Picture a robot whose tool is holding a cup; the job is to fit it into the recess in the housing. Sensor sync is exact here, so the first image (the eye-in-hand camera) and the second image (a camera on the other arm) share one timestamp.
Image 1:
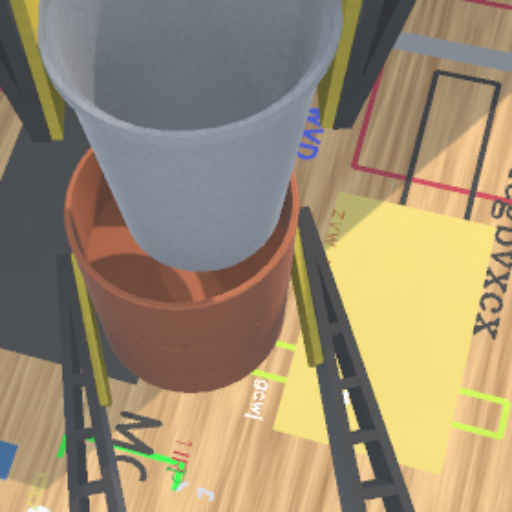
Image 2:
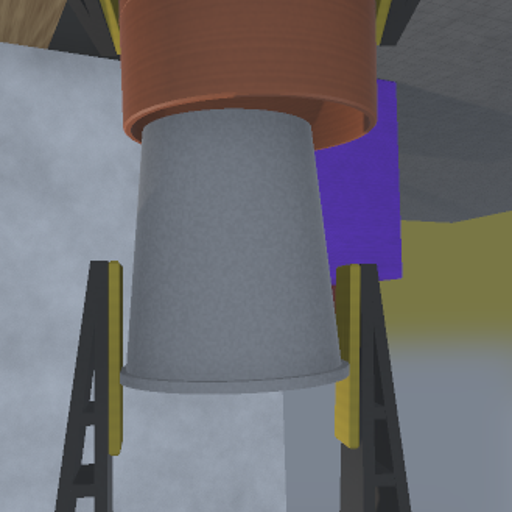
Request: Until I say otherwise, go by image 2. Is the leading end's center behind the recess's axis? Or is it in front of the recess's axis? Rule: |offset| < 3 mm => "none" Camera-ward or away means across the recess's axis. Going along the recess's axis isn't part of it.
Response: none
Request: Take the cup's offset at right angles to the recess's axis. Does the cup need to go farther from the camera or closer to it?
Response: Farther from the camera, by 1 mm.
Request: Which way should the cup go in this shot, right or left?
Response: It should go right.
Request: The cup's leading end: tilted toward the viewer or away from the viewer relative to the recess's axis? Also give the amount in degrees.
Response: 0.0 deg
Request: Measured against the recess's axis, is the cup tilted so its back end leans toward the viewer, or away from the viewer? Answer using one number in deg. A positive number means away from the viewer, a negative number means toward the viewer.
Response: 0.0
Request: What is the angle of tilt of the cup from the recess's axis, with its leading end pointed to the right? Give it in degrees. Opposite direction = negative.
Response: 0.0
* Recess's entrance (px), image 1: (180, 202)
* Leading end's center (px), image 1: (202, 201)
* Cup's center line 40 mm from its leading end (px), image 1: (190, 49)
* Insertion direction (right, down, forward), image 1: [0.07, 0.29, 0.95]
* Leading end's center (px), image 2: (227, 132)
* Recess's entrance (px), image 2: (250, 132)
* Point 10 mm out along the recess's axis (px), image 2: (251, 183)
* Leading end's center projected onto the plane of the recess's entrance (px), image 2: (227, 131)
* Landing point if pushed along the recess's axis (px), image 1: (202, 202)
